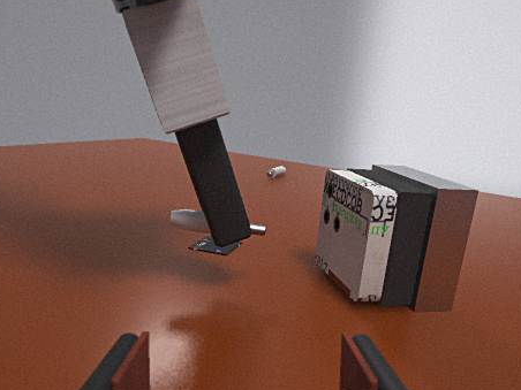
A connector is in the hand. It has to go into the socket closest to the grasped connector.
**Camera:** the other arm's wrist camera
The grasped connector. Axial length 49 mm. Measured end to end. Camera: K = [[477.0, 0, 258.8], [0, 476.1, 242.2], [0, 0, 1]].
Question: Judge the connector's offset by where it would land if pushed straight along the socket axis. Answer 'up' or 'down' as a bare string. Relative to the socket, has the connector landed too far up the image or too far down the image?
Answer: down
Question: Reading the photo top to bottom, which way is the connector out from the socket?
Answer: Toward the bottom
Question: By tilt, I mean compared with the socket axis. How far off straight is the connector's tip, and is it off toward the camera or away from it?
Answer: 4°, toward the camera
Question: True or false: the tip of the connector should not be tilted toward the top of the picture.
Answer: False
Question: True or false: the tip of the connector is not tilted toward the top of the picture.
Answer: True
